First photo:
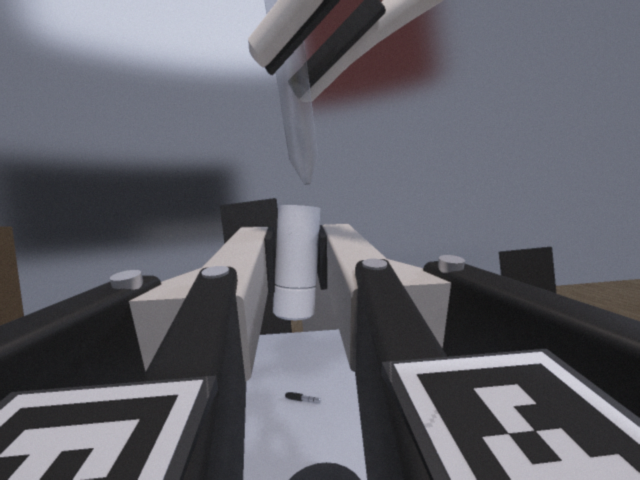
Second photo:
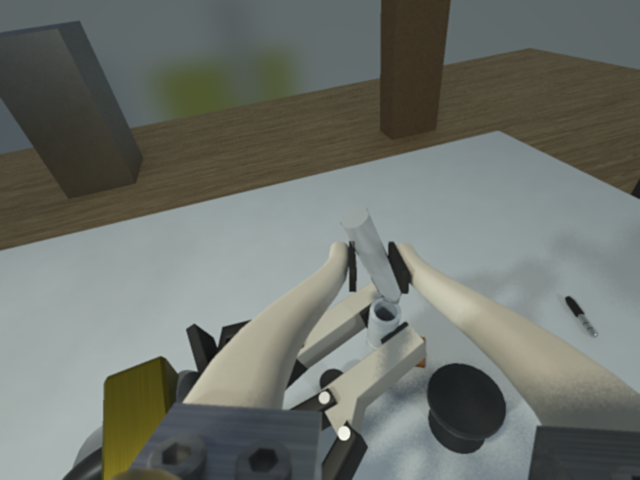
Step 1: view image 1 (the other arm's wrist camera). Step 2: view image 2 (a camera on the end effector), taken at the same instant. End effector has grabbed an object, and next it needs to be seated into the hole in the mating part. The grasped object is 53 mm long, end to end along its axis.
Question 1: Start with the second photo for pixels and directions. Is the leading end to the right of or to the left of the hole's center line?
Right
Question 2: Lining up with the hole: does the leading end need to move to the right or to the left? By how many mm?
3.5 mm left
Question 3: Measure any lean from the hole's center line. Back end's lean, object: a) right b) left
b
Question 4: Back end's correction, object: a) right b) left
a
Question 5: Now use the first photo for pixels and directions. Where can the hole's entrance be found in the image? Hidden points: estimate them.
(299, 207)
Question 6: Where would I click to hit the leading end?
(307, 184)
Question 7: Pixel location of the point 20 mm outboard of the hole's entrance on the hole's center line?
(302, 144)
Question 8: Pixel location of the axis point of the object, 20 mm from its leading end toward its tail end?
(298, 118)
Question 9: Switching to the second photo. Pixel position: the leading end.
(396, 302)
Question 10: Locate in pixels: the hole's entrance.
(385, 310)
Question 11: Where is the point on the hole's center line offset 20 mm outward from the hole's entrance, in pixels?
(390, 285)
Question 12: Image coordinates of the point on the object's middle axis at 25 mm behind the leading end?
(379, 267)
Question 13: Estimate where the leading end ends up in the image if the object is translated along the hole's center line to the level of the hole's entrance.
(393, 311)
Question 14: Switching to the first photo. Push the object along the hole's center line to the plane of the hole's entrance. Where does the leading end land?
(306, 208)
